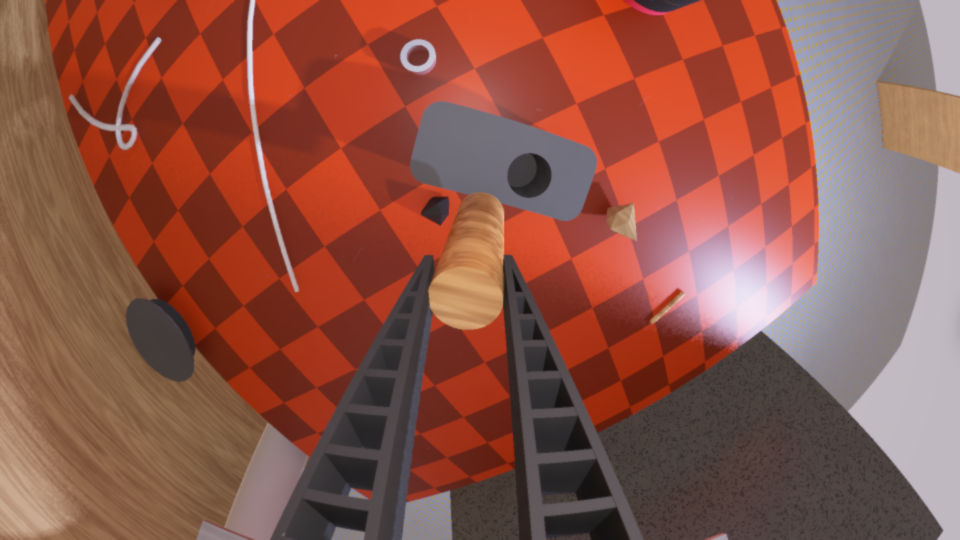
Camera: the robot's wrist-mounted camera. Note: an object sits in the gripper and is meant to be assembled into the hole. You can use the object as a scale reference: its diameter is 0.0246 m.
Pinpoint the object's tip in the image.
(480, 214)

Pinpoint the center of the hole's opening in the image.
(529, 175)

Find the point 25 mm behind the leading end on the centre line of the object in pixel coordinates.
(477, 233)

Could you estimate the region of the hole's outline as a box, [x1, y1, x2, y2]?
[507, 153, 551, 197]

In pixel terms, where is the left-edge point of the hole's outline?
(507, 175)

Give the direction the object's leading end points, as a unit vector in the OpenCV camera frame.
[0.07, -0.49, 0.87]

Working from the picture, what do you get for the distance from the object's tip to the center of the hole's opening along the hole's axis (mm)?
14

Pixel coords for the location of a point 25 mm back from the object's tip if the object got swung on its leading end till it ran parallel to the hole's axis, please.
(485, 228)

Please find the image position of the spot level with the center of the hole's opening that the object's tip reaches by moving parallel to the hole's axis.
(478, 208)

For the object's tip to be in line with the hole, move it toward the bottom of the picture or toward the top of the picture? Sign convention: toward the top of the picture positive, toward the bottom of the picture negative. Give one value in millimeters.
19

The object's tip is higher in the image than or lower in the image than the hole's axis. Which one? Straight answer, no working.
lower

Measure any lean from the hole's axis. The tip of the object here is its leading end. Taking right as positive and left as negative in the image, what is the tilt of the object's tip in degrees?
8.9°

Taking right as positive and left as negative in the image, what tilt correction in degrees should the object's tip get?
-8.9°

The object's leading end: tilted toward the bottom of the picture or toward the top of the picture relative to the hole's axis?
up

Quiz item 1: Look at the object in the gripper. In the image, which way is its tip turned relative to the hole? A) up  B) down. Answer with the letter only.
A

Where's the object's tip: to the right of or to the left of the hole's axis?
left

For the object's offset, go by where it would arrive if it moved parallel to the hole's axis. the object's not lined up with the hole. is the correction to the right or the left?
to the right

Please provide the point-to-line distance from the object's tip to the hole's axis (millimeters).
35
